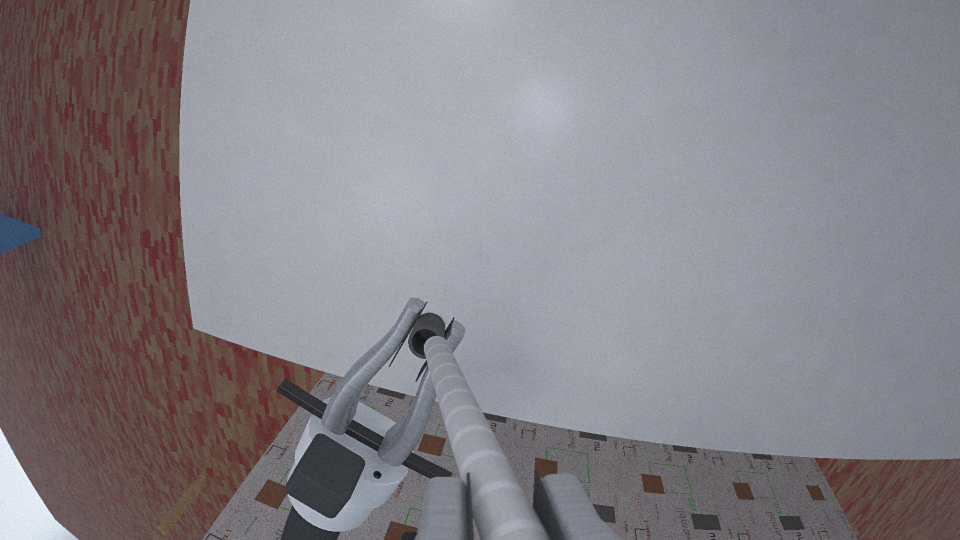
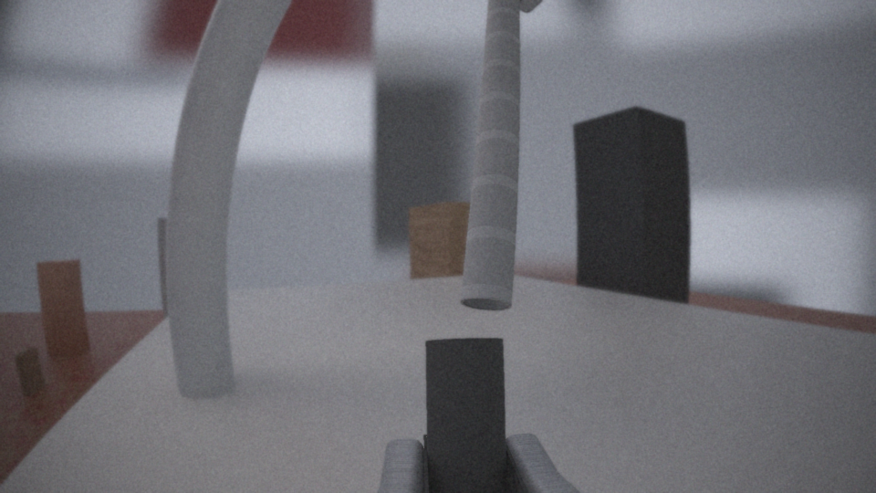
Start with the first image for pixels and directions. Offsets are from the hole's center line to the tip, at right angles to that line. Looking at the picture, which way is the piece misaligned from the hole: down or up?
Down
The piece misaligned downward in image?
Yes
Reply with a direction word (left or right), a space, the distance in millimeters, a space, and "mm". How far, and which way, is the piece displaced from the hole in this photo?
right 5.3 mm
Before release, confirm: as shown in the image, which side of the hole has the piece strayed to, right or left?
Right
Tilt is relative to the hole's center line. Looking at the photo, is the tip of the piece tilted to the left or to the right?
To the left.
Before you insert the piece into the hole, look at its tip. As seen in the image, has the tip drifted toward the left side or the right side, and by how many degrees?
The left side, 9 degrees
